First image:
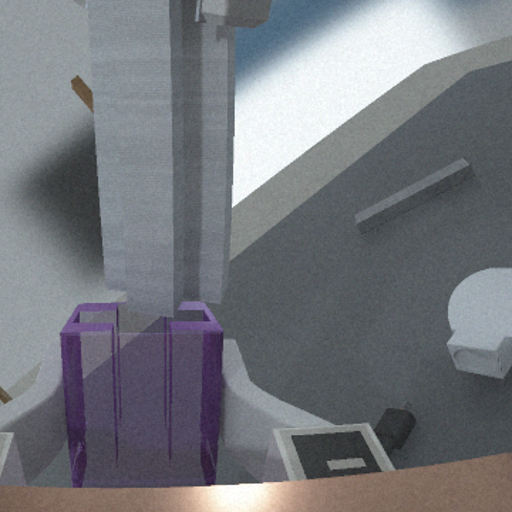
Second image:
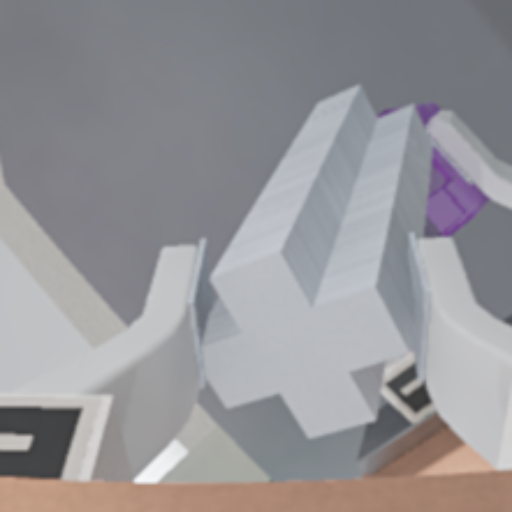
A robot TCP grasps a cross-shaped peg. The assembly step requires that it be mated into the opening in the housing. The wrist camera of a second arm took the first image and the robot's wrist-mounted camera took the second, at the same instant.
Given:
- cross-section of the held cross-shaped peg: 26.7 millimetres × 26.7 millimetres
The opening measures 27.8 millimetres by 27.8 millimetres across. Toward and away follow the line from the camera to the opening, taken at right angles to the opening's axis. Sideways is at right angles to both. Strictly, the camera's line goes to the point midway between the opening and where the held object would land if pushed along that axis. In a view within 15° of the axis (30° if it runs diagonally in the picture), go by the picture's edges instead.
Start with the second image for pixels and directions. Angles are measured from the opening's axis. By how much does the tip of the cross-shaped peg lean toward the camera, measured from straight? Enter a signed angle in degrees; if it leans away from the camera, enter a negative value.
-4°
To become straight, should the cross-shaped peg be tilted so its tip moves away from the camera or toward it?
It should be tilted so its tip moves toward the camera.
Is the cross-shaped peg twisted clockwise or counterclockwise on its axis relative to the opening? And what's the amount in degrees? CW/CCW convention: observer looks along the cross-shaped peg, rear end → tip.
19 degrees clockwise
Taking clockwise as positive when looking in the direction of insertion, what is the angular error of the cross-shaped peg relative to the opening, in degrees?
19°
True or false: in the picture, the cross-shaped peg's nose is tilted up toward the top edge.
True
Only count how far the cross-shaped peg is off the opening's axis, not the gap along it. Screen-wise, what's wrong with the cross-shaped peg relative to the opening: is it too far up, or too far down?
It's too far up on the screen.
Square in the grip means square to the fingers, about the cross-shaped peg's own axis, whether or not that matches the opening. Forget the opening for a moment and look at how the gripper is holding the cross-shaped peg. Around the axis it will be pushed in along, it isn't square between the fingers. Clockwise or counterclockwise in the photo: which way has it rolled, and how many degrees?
counterclockwise, 26 degrees
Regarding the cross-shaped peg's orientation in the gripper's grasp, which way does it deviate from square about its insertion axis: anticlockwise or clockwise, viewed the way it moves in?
Anticlockwise
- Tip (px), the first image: [167, 286]
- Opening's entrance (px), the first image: [141, 315]
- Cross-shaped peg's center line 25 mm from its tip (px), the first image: [166, 181]
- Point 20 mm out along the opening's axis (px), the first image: [140, 220]
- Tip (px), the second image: [366, 148]
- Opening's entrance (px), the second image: [384, 201]
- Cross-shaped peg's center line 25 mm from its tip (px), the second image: [351, 192]
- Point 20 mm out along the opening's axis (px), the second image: [356, 217]
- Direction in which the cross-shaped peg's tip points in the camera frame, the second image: [0.17, -0.43, 0.89]
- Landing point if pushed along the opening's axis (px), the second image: [372, 146]
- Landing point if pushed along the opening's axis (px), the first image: [167, 305]
